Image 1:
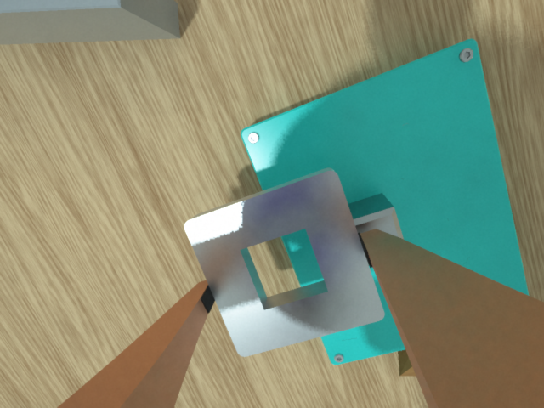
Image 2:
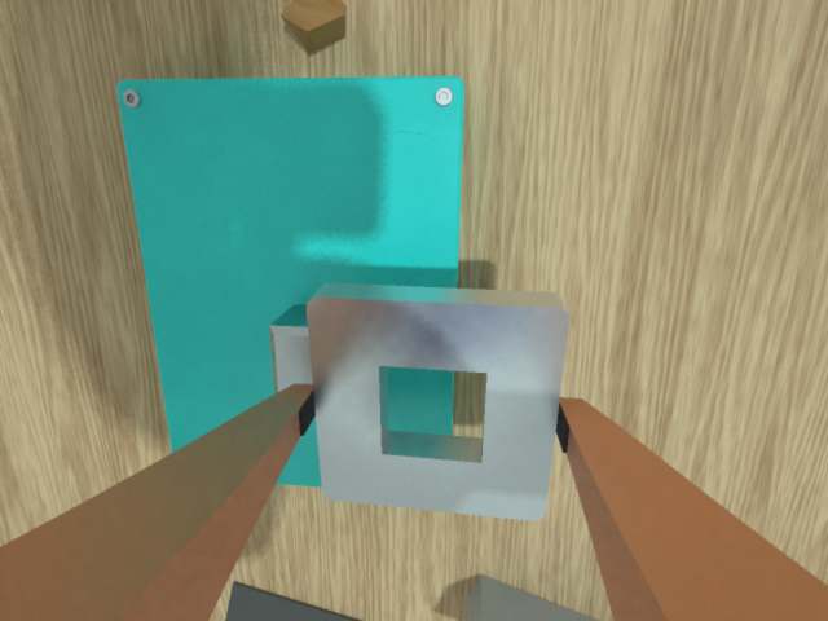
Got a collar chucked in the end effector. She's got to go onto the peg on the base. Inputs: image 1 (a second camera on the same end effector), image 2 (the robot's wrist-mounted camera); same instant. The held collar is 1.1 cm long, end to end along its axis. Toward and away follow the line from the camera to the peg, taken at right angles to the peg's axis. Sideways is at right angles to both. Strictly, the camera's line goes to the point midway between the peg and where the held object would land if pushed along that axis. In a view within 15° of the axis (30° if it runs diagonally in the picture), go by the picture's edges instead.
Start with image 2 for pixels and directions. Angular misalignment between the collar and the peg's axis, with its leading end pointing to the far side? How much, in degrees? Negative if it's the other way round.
-5
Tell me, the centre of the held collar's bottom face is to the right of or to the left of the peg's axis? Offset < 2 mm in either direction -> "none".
right
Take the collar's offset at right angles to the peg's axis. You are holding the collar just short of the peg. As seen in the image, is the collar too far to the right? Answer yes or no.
Yes
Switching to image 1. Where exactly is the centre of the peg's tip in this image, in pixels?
(375, 240)
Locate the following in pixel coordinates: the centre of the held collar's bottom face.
(285, 260)
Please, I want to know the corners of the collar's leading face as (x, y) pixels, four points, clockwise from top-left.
(191, 216), (333, 165), (380, 304), (244, 342)
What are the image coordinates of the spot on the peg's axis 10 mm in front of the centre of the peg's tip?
(381, 251)
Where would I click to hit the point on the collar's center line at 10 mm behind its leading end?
(284, 269)
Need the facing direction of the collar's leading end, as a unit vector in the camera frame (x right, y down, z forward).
[0.11, -0.20, 0.97]
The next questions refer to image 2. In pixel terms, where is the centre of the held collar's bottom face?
(435, 393)
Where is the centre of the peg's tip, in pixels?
(306, 365)
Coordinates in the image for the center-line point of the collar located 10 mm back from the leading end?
(431, 414)
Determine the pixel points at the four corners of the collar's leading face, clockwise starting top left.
(319, 281), (564, 292), (540, 493), (333, 473)
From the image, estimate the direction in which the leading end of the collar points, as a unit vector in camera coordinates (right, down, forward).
[0.14, -0.37, 0.92]
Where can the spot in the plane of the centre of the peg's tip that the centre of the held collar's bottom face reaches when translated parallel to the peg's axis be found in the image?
(436, 387)
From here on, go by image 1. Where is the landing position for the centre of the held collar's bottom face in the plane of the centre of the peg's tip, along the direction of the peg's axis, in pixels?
(286, 256)
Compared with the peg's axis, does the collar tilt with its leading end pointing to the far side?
yes
